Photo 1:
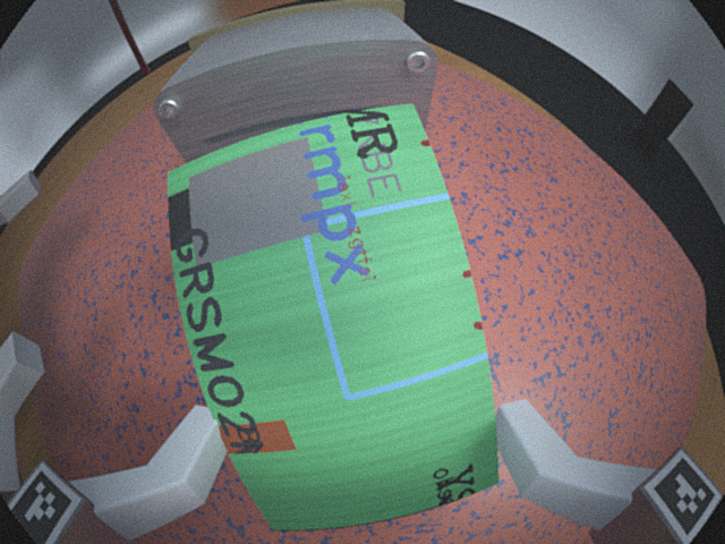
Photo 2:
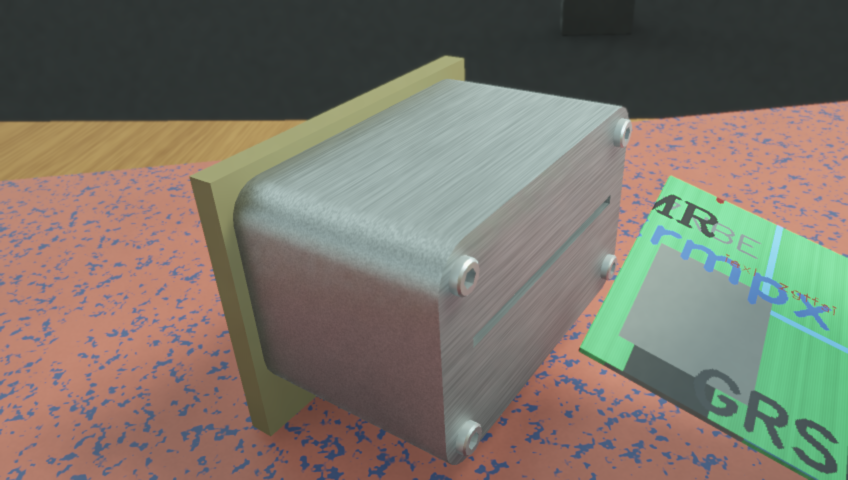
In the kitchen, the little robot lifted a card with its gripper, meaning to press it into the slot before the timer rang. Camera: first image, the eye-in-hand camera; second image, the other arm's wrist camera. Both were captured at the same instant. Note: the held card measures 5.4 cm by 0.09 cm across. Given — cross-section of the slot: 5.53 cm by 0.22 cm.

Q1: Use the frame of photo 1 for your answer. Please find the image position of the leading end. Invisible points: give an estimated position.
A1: (281, 129)
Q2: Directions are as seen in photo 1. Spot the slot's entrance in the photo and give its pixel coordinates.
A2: (299, 119)
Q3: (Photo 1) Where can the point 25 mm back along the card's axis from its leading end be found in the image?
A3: (304, 248)
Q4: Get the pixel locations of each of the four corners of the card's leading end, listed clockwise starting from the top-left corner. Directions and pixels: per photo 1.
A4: (172, 169), (406, 103), (405, 106), (175, 171)
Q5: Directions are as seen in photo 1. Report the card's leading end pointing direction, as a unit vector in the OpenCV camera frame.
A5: [-0.24, -0.97, 0.06]
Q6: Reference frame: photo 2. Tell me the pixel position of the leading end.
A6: (631, 248)
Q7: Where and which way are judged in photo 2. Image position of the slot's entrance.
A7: (552, 260)
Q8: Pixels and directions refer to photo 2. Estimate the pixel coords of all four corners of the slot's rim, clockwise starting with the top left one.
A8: (610, 195), (609, 204), (474, 347), (474, 336)
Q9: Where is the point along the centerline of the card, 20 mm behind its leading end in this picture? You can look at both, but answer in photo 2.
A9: (749, 307)
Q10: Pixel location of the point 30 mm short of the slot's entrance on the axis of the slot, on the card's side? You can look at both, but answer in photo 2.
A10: (722, 310)
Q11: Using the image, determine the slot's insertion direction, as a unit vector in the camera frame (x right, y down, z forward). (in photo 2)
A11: [-0.82, -0.26, 0.52]
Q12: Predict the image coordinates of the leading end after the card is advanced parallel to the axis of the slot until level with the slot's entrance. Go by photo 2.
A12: (549, 225)
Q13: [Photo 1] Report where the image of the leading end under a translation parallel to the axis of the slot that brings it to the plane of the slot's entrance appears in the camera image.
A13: (286, 94)
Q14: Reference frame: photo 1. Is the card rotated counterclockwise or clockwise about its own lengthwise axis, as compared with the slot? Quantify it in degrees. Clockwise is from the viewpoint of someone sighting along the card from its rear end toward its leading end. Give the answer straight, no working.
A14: 1° counterclockwise
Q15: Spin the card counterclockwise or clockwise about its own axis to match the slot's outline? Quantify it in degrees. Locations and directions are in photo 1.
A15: 1° clockwise
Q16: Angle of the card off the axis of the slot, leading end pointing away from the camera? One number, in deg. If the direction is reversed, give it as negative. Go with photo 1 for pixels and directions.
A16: -16
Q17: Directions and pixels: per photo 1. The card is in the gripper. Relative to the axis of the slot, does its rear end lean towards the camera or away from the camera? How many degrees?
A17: 16° away
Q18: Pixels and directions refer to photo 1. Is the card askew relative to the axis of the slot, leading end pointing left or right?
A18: Left
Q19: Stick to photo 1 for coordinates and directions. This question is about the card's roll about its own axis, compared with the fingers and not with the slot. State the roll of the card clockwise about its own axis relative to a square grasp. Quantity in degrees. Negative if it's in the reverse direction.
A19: +1
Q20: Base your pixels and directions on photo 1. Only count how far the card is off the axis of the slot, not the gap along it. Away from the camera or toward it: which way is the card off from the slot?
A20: toward
